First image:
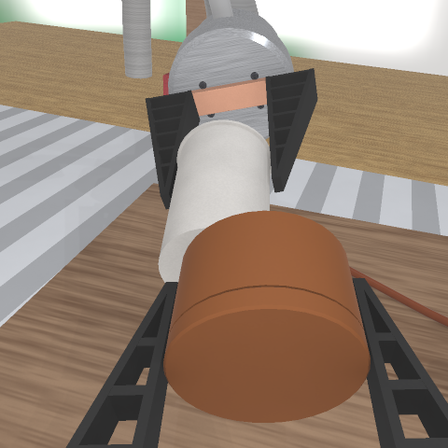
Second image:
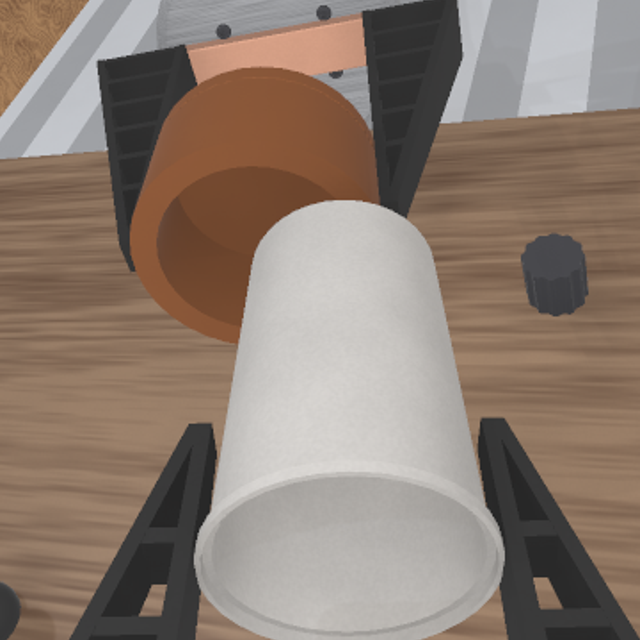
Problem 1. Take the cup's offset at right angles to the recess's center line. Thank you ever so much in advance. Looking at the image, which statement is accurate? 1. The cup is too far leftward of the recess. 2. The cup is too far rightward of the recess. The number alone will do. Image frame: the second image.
2
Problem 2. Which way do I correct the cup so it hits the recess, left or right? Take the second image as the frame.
left
